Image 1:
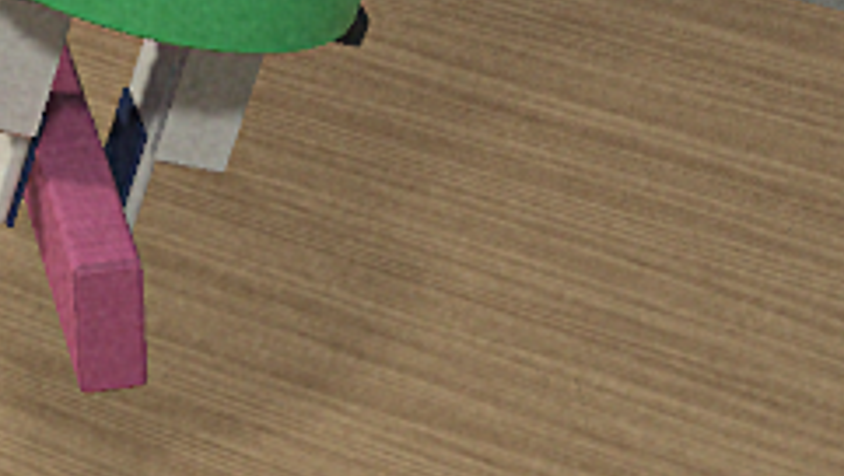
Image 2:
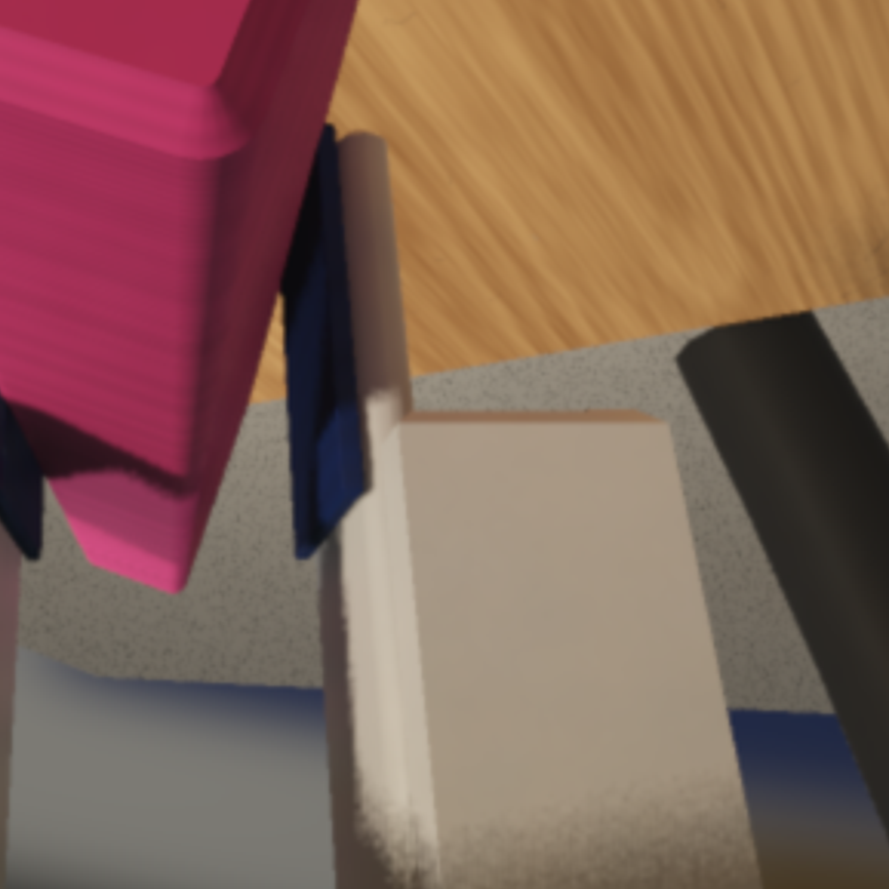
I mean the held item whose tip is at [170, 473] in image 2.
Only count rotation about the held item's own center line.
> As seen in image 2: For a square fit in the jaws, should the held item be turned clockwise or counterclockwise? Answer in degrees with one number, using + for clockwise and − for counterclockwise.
-20

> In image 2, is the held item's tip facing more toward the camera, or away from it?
away
